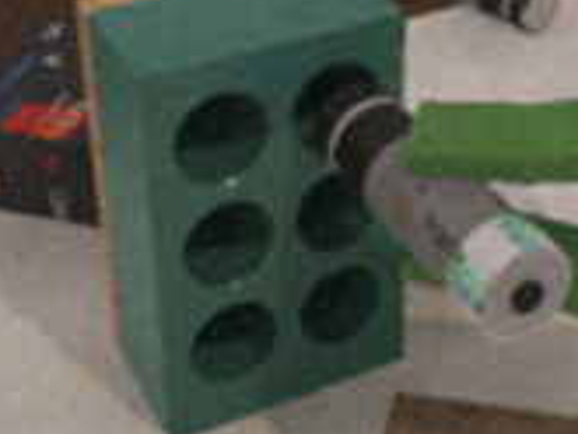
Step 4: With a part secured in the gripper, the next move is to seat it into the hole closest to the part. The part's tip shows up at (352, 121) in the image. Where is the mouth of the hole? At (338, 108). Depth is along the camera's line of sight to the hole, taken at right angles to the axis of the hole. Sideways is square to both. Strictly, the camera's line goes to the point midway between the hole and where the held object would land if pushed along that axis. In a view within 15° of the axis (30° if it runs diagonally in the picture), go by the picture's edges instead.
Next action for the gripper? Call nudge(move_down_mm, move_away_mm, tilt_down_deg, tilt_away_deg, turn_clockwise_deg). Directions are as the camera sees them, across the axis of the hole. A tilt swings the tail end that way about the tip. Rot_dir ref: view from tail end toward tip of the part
nudge(0.3, 0.9, 0, 0, 0)
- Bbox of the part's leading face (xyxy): [312, 80, 392, 161]
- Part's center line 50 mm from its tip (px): (468, 237)
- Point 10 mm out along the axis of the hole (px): (358, 128)
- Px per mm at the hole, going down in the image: 4.3
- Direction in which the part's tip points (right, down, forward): [-0.46, -0.37, 0.80]
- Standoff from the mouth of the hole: 8 mm
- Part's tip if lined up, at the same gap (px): (354, 124)
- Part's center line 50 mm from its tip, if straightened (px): (469, 235)
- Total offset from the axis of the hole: 1 mm
